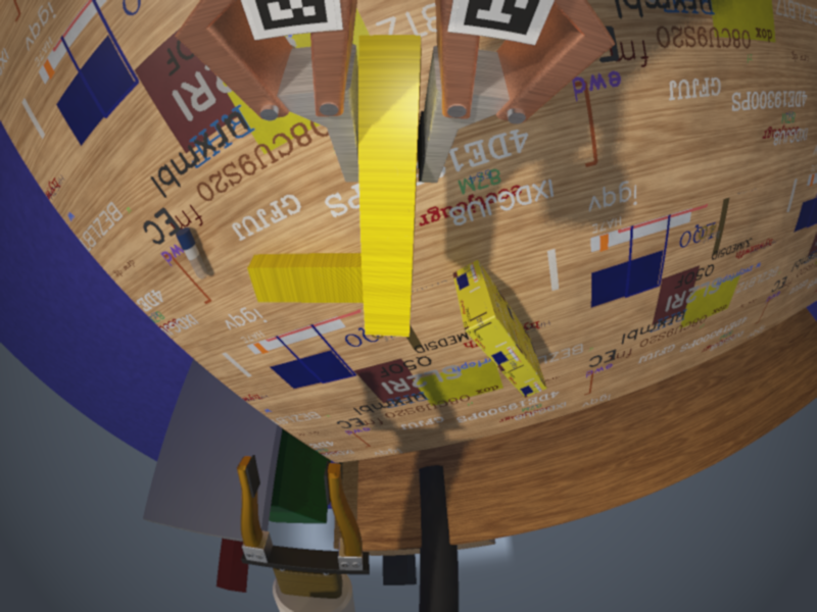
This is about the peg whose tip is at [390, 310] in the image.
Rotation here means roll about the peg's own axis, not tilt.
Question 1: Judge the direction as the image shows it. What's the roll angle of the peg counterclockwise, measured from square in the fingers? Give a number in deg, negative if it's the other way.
-5

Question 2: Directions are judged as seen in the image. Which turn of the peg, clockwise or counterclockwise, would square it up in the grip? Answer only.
counterclockwise

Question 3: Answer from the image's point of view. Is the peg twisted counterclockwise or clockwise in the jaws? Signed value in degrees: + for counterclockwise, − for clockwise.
-5
